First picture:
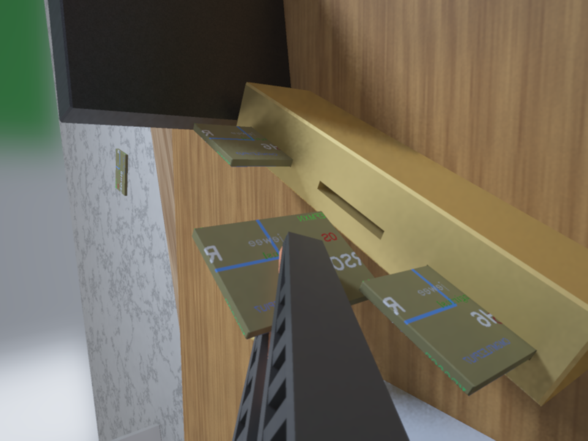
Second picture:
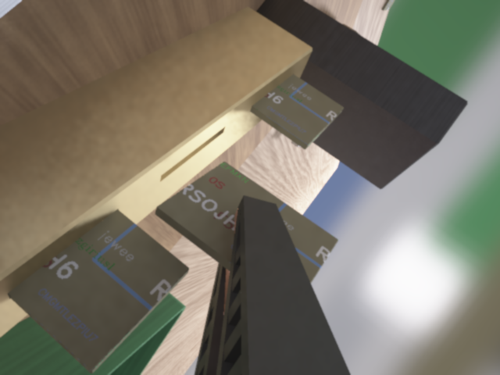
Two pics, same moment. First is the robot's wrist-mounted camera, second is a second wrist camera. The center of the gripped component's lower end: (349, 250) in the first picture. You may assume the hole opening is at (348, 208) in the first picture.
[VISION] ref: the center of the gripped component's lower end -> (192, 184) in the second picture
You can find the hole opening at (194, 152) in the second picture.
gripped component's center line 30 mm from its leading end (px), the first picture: (227, 277)
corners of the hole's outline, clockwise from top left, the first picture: (319, 180), (384, 231), (380, 240), (317, 188)
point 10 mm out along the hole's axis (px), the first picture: (316, 210)
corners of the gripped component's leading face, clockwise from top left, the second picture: (156, 206), (224, 160), (221, 167), (154, 213)
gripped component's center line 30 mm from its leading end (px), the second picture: (308, 268)
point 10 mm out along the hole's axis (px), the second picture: (226, 176)
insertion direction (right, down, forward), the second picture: [-0.79, -0.59, 0.19]
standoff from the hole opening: 7.5 mm
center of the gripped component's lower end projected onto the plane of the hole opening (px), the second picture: (166, 164)
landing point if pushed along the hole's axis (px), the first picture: (372, 246)

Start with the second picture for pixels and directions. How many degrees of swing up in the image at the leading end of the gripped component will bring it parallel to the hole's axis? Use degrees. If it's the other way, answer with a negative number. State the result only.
1.7

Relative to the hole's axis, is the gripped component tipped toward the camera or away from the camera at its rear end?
toward

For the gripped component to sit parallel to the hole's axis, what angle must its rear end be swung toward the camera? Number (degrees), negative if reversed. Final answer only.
-2.2

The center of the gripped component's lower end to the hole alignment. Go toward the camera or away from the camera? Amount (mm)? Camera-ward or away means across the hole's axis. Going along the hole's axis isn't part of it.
away, 9.7 mm

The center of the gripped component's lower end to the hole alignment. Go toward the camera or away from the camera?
away

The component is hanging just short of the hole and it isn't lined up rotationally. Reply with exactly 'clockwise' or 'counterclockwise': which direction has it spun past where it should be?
clockwise
